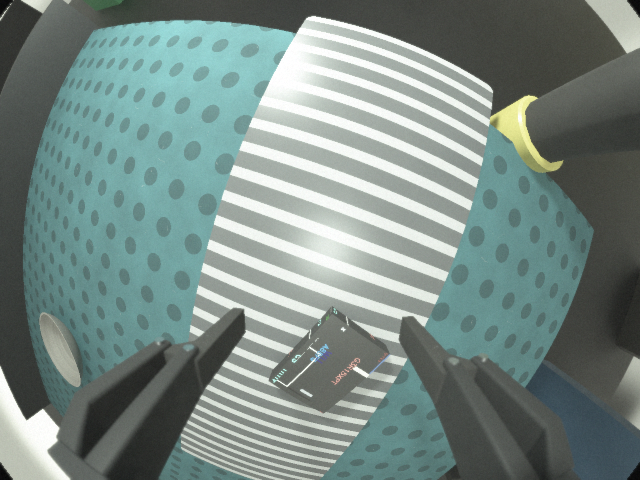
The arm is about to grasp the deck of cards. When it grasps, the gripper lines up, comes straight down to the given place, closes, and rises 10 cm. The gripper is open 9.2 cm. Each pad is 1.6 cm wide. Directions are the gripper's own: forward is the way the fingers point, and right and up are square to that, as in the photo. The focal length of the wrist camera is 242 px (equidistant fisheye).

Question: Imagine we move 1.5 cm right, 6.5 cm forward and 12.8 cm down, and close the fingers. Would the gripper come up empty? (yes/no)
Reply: yes

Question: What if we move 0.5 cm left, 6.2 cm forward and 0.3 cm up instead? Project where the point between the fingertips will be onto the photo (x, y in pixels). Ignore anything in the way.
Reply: [317, 290]

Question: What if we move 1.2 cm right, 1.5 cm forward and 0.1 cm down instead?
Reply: [341, 319]

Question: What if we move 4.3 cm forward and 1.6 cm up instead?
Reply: [324, 281]

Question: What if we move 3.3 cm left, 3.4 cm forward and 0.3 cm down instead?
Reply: [277, 308]

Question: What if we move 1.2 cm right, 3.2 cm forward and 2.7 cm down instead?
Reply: [337, 341]

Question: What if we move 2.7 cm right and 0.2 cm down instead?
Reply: [369, 332]

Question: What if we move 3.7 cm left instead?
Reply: [258, 322]

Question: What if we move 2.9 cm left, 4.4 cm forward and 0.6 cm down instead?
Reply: [285, 307]
